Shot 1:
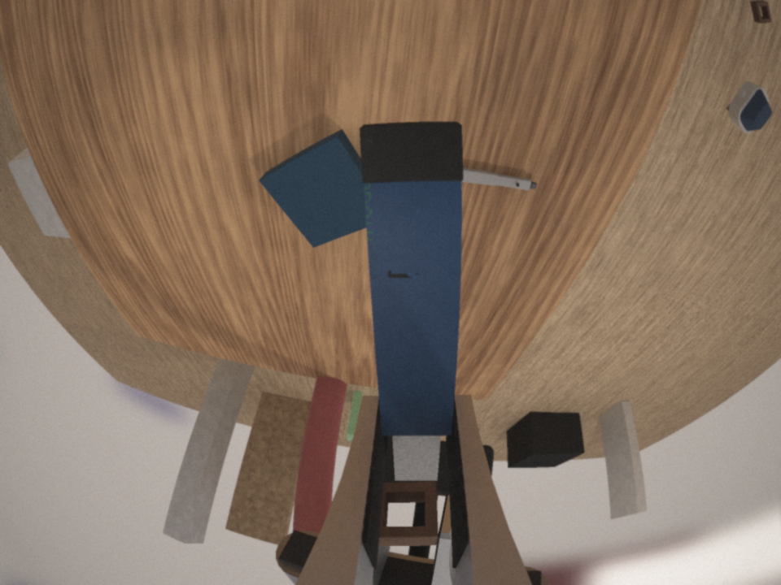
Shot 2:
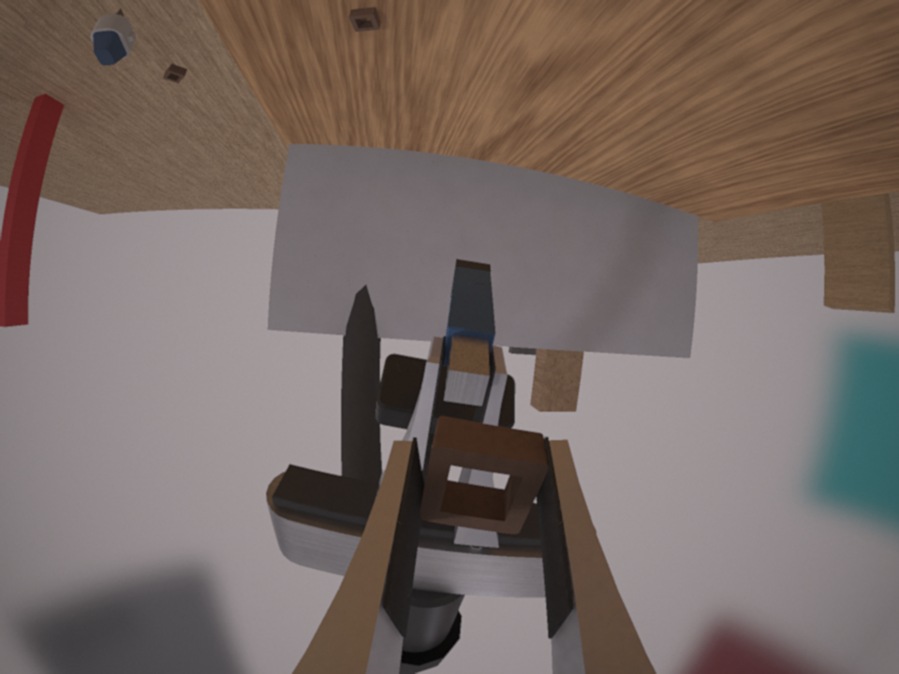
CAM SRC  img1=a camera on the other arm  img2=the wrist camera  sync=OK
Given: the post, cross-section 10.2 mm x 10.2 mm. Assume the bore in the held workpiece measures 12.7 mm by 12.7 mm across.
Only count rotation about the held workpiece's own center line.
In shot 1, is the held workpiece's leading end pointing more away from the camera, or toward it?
Toward
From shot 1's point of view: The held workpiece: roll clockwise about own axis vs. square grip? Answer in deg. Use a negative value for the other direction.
-12
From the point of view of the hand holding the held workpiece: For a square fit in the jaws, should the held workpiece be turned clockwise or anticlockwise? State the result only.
Anticlockwise
